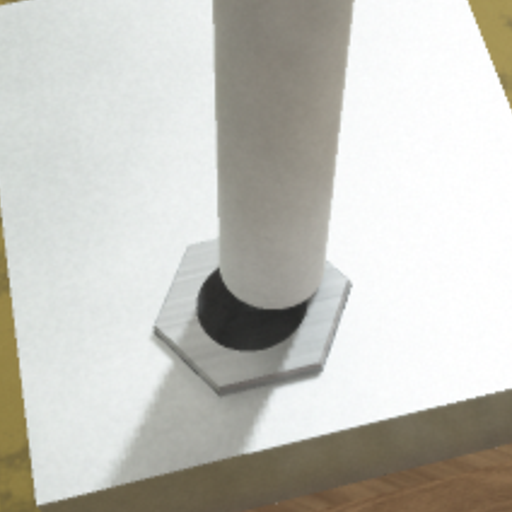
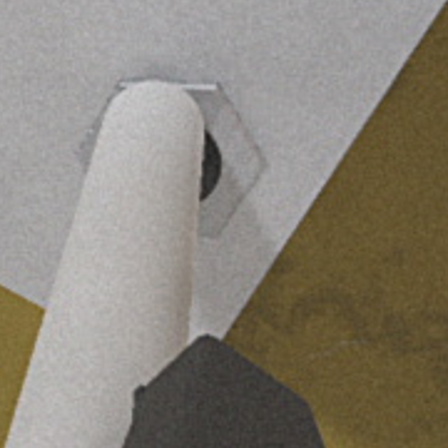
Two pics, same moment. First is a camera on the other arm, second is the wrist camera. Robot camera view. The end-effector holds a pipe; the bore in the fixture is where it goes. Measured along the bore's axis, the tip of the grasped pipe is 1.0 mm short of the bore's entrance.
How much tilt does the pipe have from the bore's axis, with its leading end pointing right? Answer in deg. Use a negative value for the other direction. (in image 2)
-3
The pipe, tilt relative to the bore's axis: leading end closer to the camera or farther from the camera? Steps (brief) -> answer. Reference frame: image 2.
If it were straight, the pipe would be seen about 27° from end-on
It's seen about 20° from end-on
Its rear end leans 27 - 20 = 7° closer to the camera, so its leading end points farther from the camera
Answer: Farther
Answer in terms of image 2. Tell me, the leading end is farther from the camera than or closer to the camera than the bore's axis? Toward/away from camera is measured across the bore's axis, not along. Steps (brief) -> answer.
Image 2: leading end at (153, 129), bore at (169, 162)
Image 1: leading end at (272, 264), bore at (252, 302)
Let g be the gap along the axis, d the offset away from image 2's camera, and s the offset to the right in image 2
s ≈ -3.0 mm
In image 2 it looks -3.0 mm out along the axis: 0.47 g + 0.88 d + 0.02 s = -3.0
In image 1 it looks 3.6 mm out along the axis: 0.53 g - 0.16 d - 0.83 s = 3.6
Solving: g = 0.9 mm, d = -3.8 mm
Answer: Closer
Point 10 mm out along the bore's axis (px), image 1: (239, 253)
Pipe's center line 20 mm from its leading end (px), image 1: (277, 154)
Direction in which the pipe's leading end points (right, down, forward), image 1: [-0.10, 0.50, 0.86]
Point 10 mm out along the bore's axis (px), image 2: (156, 203)
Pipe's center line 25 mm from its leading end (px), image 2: (137, 214)
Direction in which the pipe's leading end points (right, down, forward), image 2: [-0.01, -0.16, 0.99]
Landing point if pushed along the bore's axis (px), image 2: (154, 126)
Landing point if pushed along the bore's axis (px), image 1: (273, 269)
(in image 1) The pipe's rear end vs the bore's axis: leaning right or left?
Right
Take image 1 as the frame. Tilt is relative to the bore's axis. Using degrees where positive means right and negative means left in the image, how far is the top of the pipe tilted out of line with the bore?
8°
